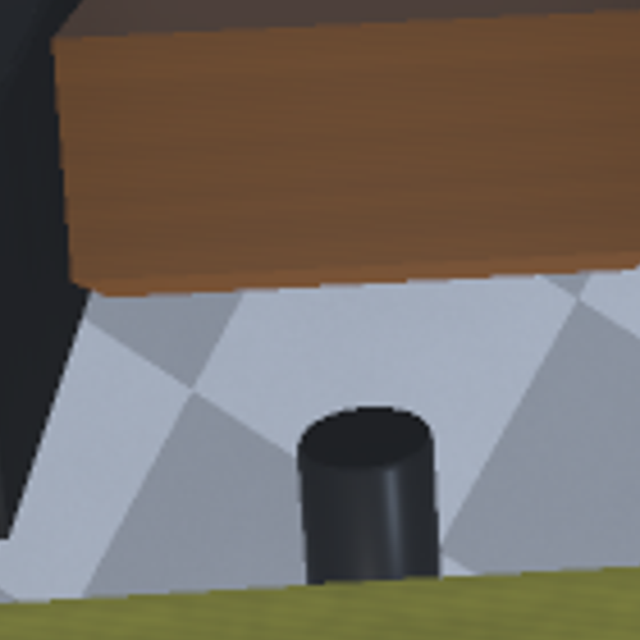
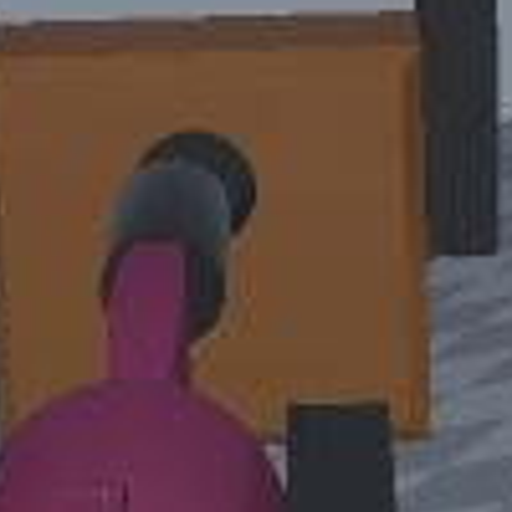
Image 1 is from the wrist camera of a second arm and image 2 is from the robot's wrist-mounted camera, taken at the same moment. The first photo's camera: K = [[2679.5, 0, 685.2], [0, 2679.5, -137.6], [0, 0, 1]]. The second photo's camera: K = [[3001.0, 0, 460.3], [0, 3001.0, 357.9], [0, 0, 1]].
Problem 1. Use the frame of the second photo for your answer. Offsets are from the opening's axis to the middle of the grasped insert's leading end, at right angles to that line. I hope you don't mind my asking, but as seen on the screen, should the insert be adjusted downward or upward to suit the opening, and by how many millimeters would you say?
Downward, 1 mm
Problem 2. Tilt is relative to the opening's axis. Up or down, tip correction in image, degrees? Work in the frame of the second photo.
Down 6.1°
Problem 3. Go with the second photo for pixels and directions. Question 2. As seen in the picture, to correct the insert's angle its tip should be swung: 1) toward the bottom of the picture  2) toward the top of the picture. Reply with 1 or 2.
1
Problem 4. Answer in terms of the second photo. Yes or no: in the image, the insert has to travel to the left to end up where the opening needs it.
No
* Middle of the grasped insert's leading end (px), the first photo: [364, 436]
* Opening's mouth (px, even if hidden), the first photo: [371, 239]
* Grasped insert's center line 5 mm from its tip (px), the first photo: [369, 509]
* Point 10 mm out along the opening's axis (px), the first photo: [380, 393]
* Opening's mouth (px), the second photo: [194, 190]
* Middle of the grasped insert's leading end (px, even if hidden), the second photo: [172, 212]
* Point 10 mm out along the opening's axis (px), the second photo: [189, 224]
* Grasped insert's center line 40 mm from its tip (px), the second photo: [143, 447]
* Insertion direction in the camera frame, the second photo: [-0.05, -0.30, 0.95]
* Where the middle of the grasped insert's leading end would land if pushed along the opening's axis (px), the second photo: [180, 171]
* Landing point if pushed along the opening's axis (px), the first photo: [353, 247]
